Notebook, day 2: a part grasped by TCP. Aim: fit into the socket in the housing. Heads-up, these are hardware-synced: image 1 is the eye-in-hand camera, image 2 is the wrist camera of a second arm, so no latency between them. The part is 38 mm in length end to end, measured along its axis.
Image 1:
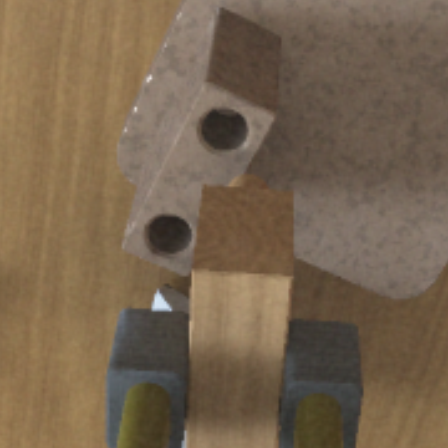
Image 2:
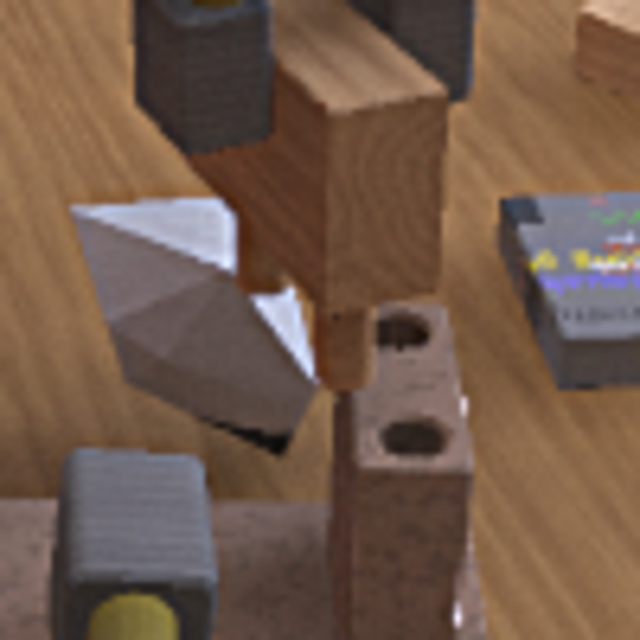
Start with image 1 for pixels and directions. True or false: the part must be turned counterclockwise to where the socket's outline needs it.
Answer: False

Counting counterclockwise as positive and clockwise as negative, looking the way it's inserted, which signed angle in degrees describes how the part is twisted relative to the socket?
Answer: 22°

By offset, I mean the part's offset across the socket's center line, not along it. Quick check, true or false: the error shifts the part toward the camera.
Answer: False

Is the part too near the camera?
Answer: No

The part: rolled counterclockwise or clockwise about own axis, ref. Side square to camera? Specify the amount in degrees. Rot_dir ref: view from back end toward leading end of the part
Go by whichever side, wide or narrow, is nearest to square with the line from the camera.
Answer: 0°
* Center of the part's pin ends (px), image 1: [244, 248]
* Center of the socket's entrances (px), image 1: [196, 185]
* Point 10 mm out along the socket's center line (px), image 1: [191, 215]
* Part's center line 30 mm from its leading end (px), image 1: [237, 355]
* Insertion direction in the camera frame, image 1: [0.00, -0.56, 0.83]
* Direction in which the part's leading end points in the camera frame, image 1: [-0.01, -0.57, 0.82]
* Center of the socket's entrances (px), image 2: [404, 381]
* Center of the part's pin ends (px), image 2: [301, 331]
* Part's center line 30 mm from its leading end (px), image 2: [306, 93]
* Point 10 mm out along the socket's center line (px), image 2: [409, 304]
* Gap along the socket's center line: 3.0 mm
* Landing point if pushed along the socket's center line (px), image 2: [300, 354]
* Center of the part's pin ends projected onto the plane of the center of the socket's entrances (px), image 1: [245, 238]
